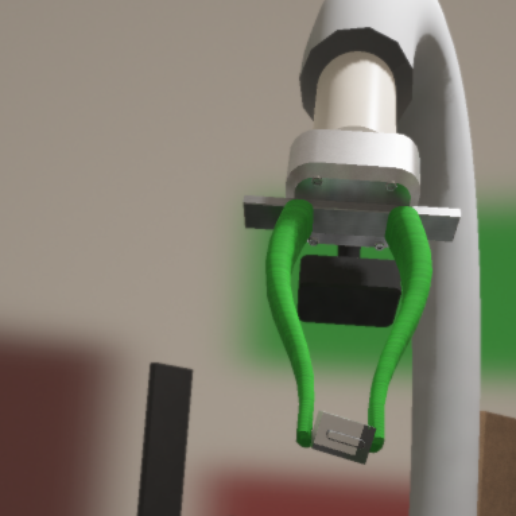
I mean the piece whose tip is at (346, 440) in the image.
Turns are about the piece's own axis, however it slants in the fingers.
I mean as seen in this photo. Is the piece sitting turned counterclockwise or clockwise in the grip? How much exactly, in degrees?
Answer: Clockwise, 13°
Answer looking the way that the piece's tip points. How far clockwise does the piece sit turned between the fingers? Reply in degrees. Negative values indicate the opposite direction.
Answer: -13
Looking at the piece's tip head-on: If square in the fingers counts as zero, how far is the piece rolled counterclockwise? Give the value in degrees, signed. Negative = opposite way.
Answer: -13
